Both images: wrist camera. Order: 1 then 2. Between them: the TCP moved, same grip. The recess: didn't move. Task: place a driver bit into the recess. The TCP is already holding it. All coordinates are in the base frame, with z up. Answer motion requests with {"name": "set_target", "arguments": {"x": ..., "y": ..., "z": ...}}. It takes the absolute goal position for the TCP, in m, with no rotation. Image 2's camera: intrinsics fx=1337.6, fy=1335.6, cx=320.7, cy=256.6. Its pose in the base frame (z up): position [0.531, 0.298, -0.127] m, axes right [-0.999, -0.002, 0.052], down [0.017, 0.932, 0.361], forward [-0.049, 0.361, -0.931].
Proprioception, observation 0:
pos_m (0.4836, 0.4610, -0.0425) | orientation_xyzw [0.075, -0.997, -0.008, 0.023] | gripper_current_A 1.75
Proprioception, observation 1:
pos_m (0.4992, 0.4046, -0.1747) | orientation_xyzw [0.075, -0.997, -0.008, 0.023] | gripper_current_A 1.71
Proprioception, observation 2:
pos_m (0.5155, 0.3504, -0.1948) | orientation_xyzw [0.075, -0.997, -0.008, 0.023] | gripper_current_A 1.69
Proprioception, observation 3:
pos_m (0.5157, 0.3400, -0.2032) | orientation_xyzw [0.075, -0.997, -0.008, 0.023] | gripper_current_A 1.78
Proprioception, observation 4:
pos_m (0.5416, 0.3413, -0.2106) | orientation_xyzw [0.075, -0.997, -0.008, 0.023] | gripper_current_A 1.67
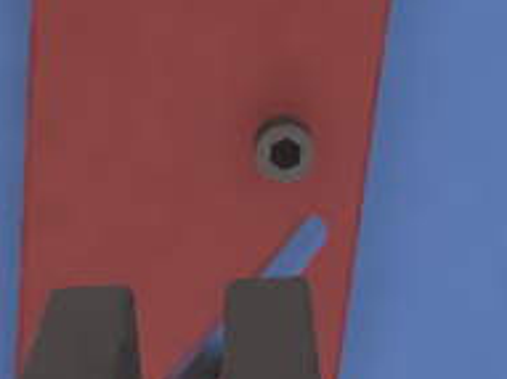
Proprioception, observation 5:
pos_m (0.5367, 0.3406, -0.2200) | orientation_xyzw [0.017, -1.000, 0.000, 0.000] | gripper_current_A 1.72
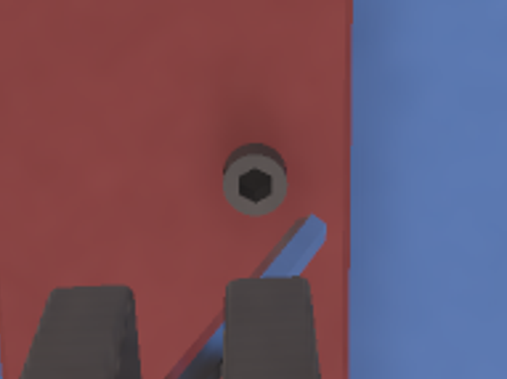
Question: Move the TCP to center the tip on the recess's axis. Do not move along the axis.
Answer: {"name": "set_target", "arguments": {"x": 0.5419, "y": 0.3390, "z": -0.2200}}
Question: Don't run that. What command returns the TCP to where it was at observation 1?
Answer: {"name": "set_target", "arguments": {"x": 0.4992, "y": 0.4046, "z": -0.1747}}
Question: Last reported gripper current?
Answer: 1.72 A
